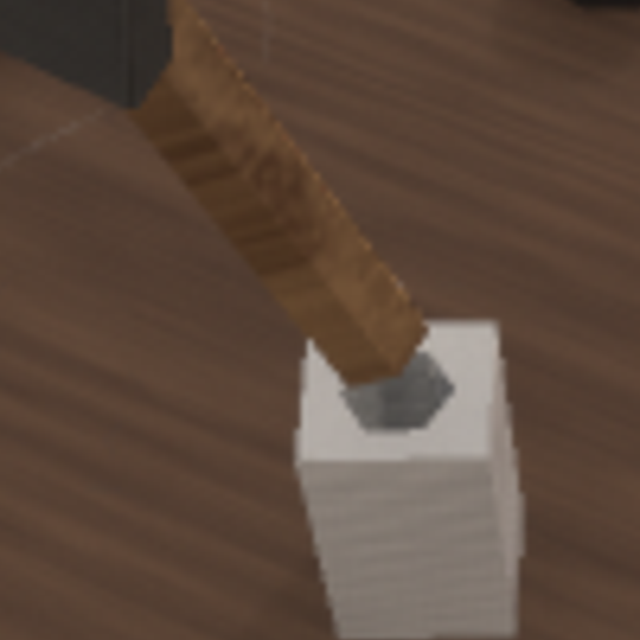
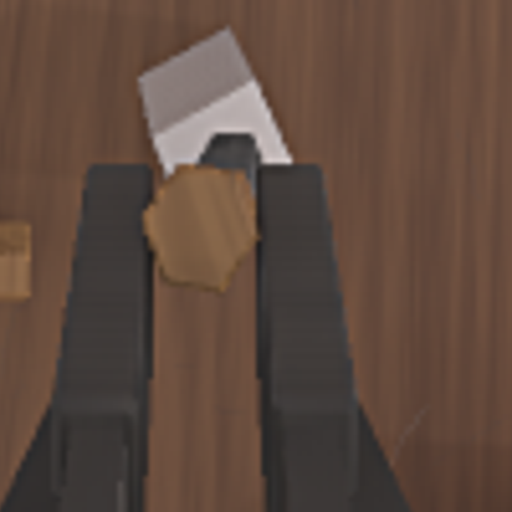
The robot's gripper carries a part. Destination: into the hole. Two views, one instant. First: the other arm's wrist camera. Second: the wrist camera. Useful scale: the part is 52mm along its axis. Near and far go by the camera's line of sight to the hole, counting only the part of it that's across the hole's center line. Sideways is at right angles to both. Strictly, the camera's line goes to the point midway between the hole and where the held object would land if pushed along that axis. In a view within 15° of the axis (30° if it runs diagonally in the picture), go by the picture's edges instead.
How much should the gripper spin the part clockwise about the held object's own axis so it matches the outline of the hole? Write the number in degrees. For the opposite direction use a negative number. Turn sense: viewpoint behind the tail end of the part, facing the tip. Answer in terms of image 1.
-4
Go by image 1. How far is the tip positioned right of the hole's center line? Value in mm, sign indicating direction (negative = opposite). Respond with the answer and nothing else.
-0.5
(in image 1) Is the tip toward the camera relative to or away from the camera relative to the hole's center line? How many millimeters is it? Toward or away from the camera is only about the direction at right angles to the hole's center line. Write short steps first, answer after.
Image 1: tip at (381, 346), hole at (396, 391)
Image 2: tip at (221, 208), hole at (231, 170)
Let g be the gap along the axis, d the offset away from image 1's camera, and s the offset to the right in image 1
s ≈ -0.5 mm
In image 1 it looks 3.2 mm out along the axis: 0.66 g + 0.75 d = 3.2
In image 2 it looks -2.2 mm across the axis (right is positive): 0.97 d + 0.26 s = -2.2
Solving: g = 7.3 mm, d = -2.1 mm
So: Toward, 2.1 mm
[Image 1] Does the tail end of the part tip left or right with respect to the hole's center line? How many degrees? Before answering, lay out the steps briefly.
Tip at (381, 346)
20 mm back along its center line: (234, 157)
If it were straight, that would be at (341, 138)
The difference has a component of 108.9 px left
At about 15.56 px/mm, that's 108.9 / 15.56 = 7.0 mm
Its tail end leans asin(7.0 / 20) = 20° that way, so its tip points right
So: Left, 20°
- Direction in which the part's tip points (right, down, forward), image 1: [0.43, 0.49, 0.76]
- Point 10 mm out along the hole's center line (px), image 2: (244, 208)
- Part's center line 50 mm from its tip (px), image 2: (200, 226)
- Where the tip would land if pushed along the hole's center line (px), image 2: (212, 181)
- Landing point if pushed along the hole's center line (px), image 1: (395, 414)
